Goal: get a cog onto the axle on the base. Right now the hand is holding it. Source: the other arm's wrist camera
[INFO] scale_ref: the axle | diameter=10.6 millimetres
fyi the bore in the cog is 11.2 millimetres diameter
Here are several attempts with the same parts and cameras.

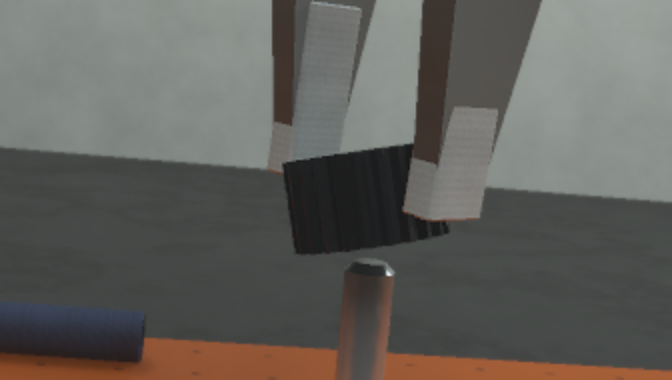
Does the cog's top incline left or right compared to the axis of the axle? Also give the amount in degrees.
14° left
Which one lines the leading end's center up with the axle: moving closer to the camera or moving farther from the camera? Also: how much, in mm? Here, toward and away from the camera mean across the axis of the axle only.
1.7 mm farther
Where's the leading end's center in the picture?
(371, 242)
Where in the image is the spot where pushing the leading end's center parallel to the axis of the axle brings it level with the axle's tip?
(369, 263)
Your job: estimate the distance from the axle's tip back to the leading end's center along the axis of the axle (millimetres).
4.3

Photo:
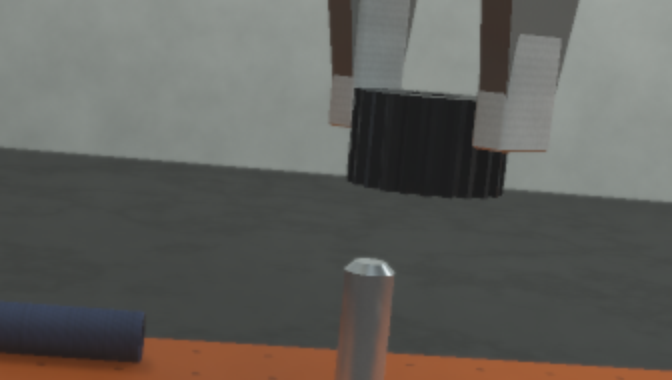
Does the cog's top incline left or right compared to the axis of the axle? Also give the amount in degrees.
0°
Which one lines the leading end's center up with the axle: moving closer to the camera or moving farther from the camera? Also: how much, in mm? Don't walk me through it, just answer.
1.7 mm closer
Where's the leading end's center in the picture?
(423, 186)
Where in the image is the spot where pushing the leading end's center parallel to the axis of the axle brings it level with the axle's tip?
(415, 264)
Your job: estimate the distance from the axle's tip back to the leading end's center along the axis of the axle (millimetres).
16.8

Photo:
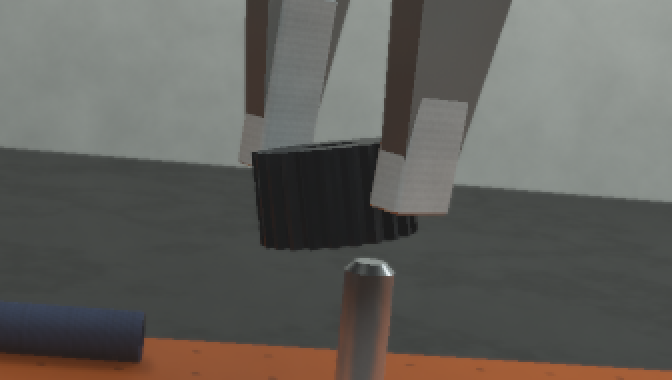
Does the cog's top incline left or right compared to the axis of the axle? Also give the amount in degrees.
11° left
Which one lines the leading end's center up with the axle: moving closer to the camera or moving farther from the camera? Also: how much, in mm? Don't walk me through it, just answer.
5.0 mm farther
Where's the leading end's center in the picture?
(338, 237)
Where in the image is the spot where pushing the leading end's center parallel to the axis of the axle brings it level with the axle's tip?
(336, 262)
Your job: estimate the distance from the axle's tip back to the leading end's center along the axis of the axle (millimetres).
5.4

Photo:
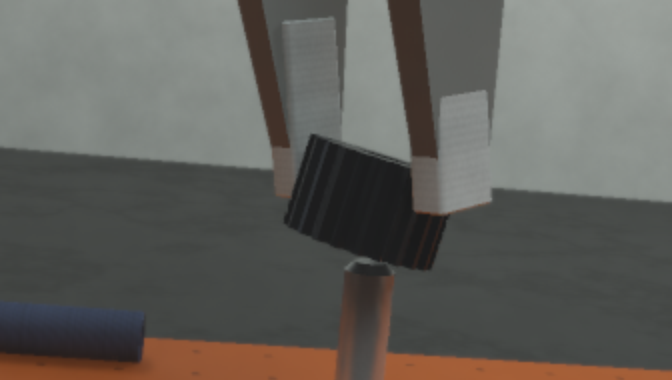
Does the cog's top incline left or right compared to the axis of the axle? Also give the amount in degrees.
12° right
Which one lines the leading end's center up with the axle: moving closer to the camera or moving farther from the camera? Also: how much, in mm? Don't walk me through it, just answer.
2.6 mm farther
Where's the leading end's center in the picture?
(356, 244)
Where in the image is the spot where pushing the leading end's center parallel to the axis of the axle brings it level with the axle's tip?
(355, 262)
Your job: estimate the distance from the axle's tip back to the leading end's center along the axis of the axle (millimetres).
3.8

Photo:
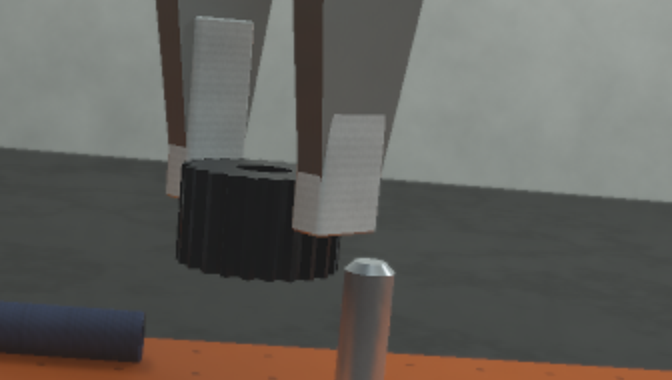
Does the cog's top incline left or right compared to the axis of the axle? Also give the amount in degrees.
0°
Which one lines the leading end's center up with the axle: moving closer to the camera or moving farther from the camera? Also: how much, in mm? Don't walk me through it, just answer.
13.5 mm farther
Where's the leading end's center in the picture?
(256, 263)
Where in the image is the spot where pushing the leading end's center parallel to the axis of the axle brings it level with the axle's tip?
(256, 264)
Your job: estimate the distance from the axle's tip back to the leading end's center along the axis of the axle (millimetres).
0.2
